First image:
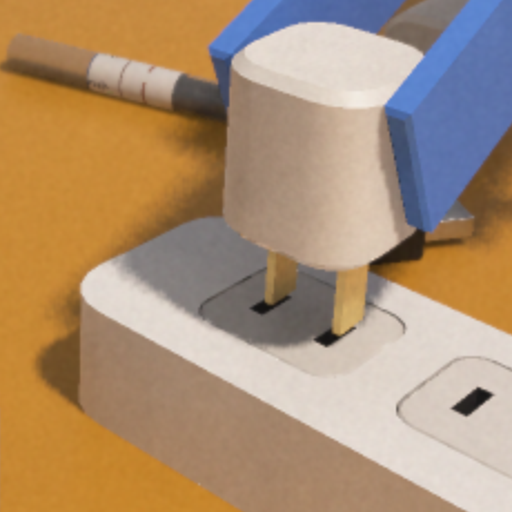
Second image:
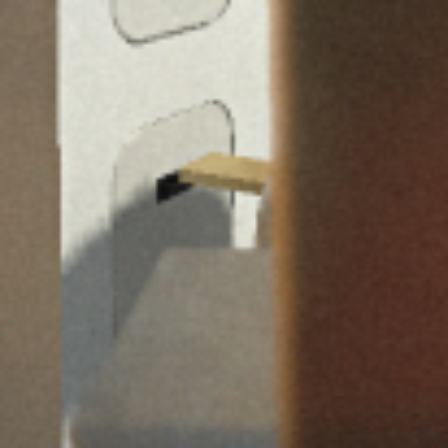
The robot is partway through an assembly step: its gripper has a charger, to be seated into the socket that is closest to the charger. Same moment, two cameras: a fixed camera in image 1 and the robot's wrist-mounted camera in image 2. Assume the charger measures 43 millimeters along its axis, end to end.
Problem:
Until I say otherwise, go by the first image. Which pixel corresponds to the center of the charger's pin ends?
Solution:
(313, 312)
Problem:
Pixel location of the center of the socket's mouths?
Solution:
(302, 318)
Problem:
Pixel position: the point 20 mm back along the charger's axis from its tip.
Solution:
(322, 196)
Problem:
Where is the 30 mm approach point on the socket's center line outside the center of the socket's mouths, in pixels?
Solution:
(316, 144)
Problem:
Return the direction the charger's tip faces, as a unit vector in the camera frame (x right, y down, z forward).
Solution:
[-0.05, 0.93, 0.35]
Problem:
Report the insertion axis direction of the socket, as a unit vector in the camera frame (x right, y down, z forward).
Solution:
[-0.06, 0.94, 0.34]
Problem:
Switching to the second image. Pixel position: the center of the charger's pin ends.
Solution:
(195, 220)
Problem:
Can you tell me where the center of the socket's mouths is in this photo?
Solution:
(176, 237)
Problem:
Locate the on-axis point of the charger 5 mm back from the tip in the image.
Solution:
(232, 227)
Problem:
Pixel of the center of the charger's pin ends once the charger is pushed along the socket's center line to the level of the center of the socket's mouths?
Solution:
(178, 217)
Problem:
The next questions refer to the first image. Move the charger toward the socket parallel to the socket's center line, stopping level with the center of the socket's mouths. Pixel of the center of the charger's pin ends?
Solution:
(312, 324)
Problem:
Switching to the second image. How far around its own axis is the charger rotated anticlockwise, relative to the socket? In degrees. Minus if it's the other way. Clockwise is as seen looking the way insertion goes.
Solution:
3
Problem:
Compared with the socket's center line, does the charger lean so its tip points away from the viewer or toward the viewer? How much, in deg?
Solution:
0 deg
